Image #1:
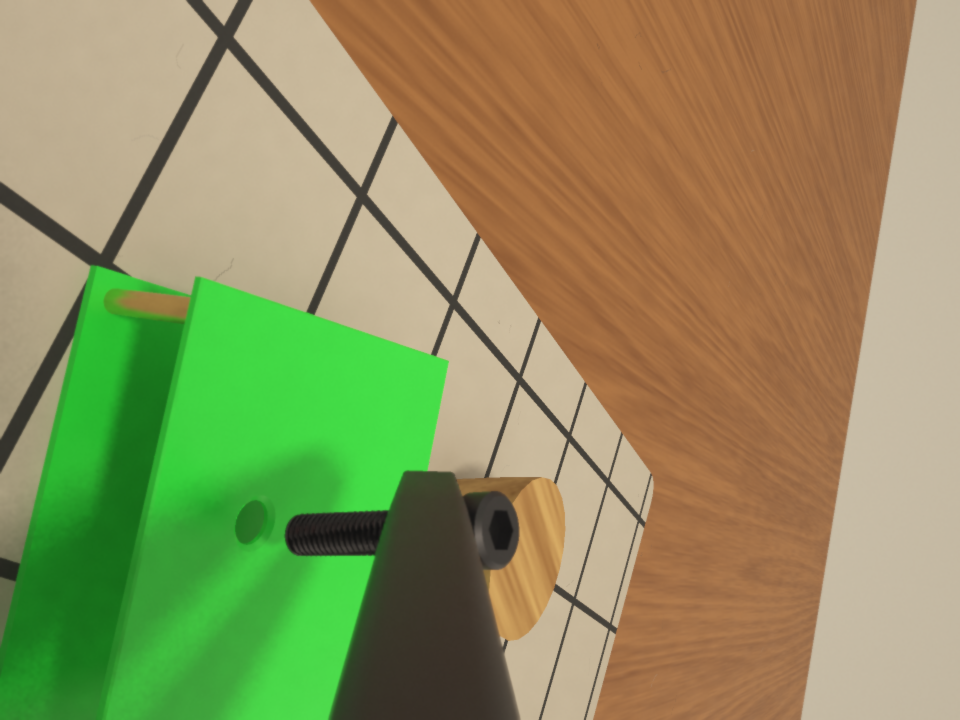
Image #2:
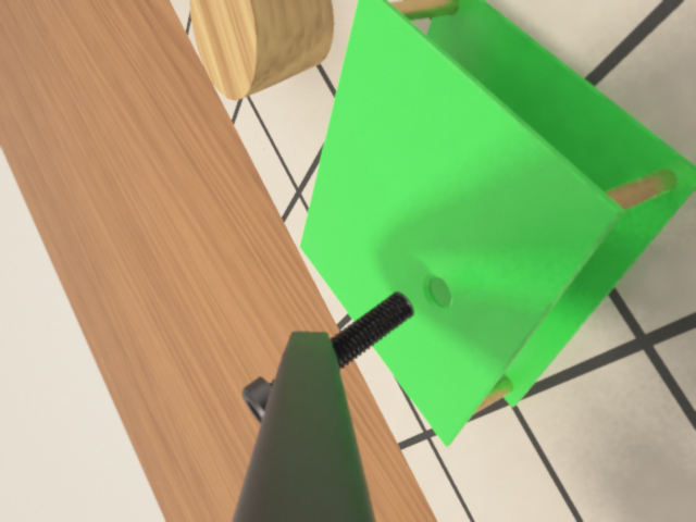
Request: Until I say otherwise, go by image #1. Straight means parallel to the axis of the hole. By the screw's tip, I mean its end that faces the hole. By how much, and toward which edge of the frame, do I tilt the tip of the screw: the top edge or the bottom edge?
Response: 12° toward the top edge
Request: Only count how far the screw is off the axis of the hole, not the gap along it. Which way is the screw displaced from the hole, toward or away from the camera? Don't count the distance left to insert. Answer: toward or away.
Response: away
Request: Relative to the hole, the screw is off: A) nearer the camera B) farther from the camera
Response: B
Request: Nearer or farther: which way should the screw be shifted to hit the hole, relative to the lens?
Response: Nearer
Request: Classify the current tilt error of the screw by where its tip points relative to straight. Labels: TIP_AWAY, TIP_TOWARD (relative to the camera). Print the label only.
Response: TIP_AWAY
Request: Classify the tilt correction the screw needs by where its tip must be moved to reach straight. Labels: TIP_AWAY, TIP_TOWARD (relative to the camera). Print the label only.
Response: TIP_TOWARD
